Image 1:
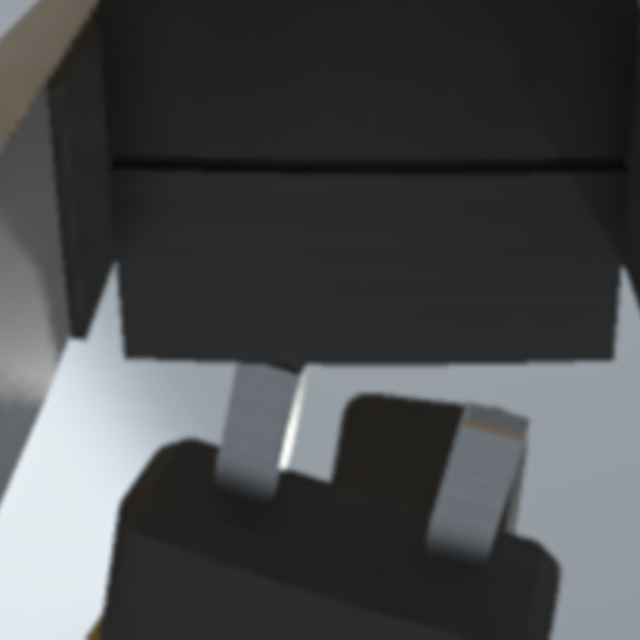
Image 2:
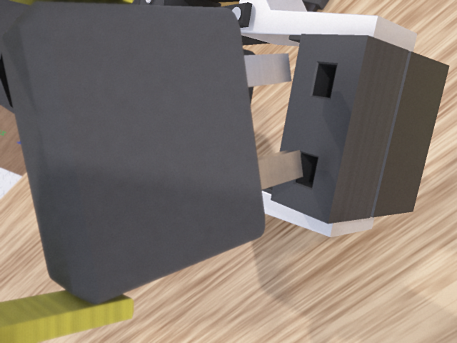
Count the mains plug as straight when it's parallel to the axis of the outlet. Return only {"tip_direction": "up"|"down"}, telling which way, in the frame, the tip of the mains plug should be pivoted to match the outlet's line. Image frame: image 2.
{"tip_direction": "down"}
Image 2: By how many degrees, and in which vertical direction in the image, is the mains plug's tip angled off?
12° up
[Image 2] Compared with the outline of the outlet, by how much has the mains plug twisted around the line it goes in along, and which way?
Anticlockwise, 13°.
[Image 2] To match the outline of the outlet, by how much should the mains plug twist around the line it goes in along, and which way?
Clockwise, 13°.
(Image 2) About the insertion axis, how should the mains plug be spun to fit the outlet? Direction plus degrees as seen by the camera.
CW 13°
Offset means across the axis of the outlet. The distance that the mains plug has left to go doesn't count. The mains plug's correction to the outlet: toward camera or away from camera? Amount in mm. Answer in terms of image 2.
Toward camera, 1.4 mm.
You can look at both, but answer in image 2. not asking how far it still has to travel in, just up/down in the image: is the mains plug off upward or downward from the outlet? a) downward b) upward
b
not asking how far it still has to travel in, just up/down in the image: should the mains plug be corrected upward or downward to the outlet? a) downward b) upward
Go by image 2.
a
